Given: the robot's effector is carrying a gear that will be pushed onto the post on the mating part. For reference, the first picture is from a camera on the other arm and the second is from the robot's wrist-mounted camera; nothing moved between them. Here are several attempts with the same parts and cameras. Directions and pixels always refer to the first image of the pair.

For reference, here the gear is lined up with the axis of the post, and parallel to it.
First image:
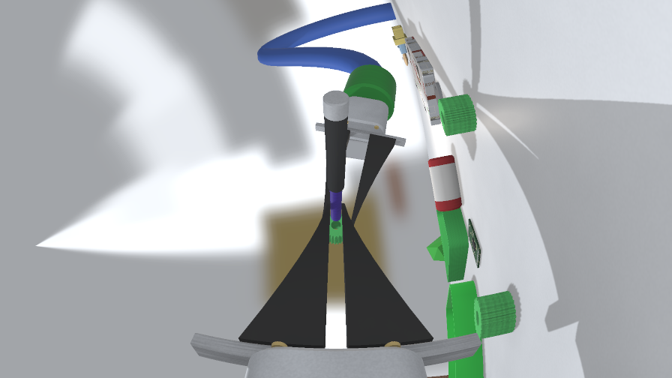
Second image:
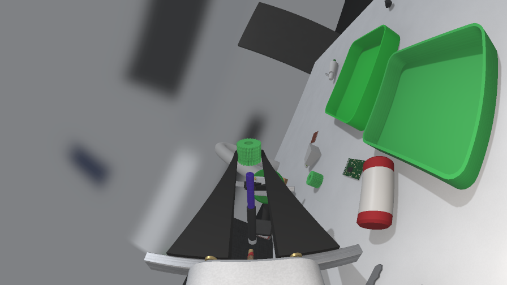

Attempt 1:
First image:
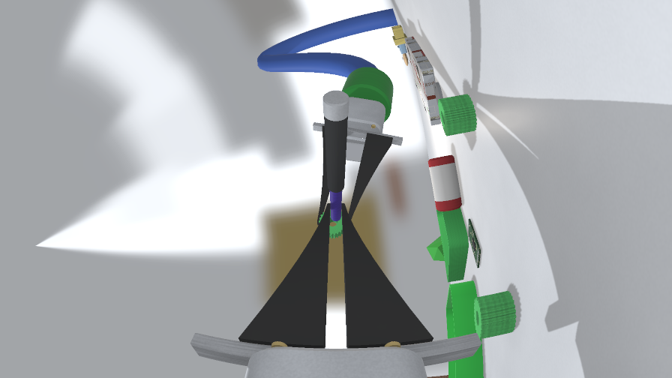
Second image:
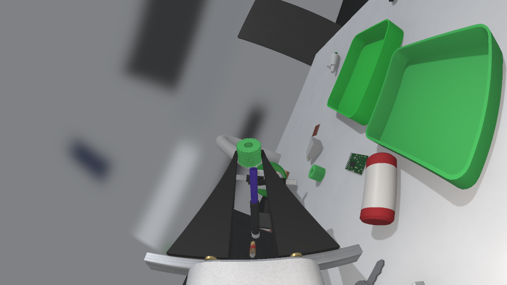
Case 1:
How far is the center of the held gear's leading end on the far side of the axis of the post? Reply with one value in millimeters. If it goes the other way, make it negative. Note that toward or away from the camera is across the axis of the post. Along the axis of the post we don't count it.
1.1

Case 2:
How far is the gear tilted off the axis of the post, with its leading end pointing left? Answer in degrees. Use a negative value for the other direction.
0.6

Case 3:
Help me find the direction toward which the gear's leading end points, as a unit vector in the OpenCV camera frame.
[-0.01, -0.37, -0.93]

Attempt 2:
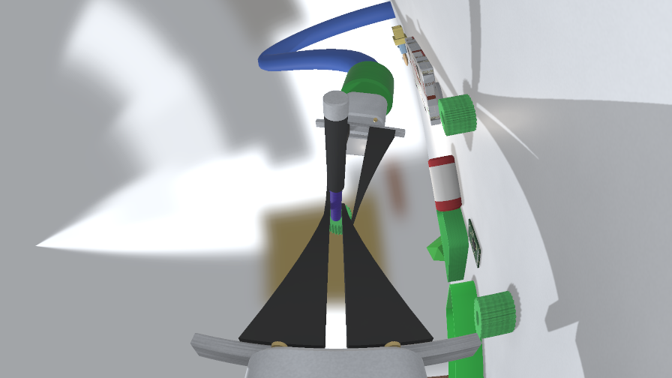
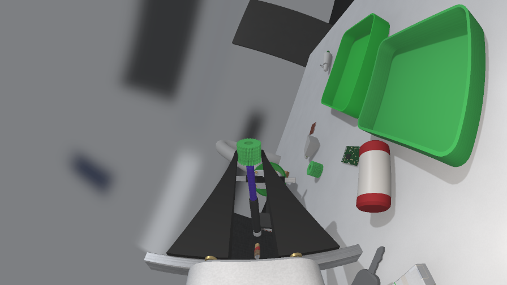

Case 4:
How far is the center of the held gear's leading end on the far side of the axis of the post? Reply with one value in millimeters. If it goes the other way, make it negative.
8.0

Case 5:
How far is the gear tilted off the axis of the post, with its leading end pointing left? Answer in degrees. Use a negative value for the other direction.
3.1

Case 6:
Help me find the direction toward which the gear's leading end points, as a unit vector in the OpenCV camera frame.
[-0.05, -0.55, -0.83]

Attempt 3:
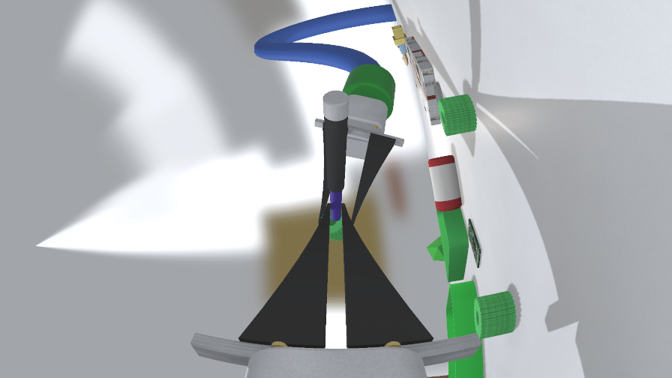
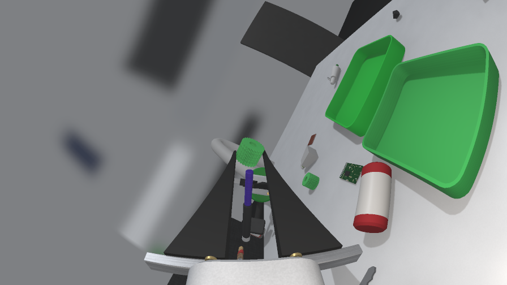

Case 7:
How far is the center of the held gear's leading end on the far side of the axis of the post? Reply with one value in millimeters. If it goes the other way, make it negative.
2.7

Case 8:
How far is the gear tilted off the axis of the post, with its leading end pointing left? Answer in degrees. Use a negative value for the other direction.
20.9

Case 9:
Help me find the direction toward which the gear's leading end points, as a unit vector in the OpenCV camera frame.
[-0.36, -0.52, -0.78]

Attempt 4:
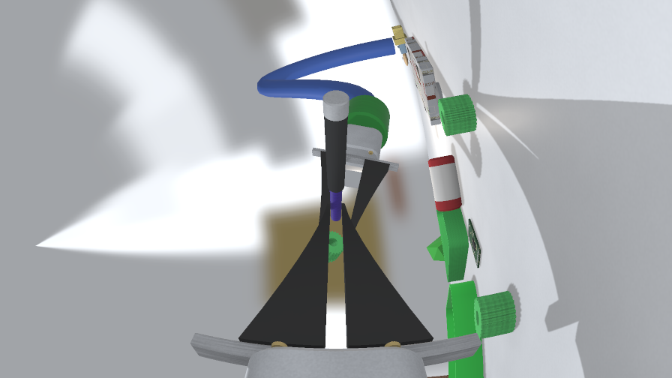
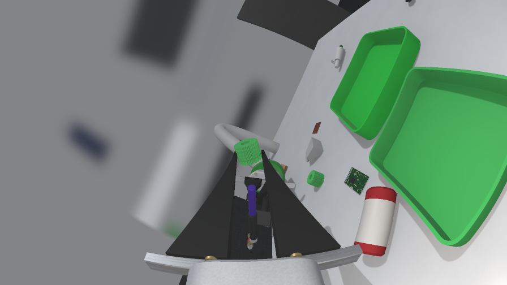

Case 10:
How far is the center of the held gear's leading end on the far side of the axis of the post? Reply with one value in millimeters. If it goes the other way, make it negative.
-12.3

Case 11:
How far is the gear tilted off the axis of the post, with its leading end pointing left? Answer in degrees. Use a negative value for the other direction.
-18.9

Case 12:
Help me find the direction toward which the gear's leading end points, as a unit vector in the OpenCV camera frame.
[0.32, -0.64, -0.70]
